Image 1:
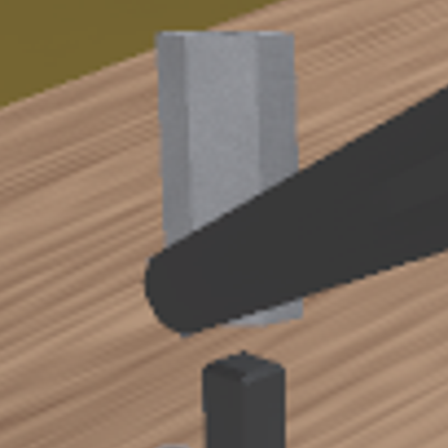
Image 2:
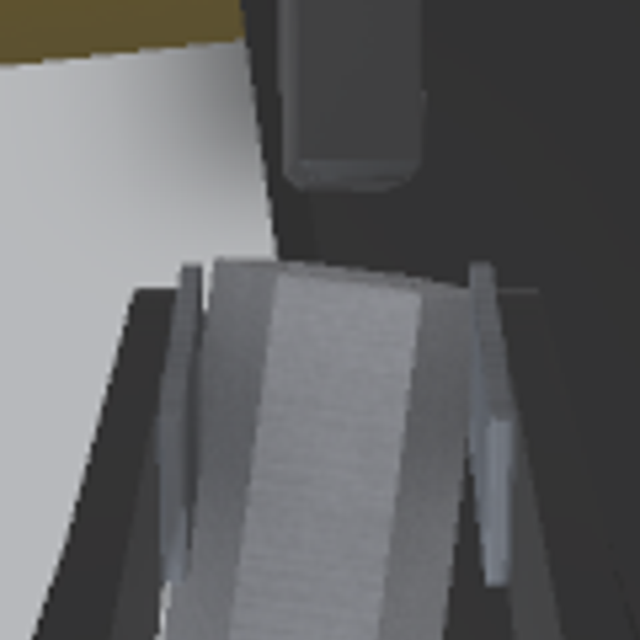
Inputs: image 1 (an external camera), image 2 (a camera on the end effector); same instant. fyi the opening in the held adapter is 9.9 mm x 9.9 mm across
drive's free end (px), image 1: [243, 361]
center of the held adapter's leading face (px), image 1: [235, 318]
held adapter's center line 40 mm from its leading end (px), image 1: [225, 56]
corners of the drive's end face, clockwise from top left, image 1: [207, 361], [243, 350], [279, 361], [244, 373]
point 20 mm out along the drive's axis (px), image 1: [242, 237]
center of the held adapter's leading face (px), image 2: [350, 274]
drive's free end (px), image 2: [352, 185]
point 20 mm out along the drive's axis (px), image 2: [356, 453]
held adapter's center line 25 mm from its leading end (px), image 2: [306, 604]
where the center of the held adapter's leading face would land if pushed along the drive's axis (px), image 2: [348, 188]
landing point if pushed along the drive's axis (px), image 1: [235, 359]

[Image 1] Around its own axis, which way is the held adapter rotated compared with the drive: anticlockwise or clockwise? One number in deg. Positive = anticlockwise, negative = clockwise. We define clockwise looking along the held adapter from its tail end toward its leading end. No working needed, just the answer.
10

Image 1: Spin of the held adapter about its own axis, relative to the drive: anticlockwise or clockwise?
anticlockwise

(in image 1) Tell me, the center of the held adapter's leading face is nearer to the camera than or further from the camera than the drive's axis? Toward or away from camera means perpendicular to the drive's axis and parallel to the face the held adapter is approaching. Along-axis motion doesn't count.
further

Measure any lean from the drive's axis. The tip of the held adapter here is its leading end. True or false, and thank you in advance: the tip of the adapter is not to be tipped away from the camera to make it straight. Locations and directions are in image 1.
False

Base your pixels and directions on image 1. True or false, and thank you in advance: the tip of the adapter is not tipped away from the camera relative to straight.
True

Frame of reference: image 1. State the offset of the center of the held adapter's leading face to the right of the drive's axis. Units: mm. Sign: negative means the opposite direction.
-1

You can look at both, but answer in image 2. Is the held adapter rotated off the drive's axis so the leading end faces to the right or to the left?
right

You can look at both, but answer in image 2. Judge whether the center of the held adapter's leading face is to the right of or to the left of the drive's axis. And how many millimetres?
0 mm

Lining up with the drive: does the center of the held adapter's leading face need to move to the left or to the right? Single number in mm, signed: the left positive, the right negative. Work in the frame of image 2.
0
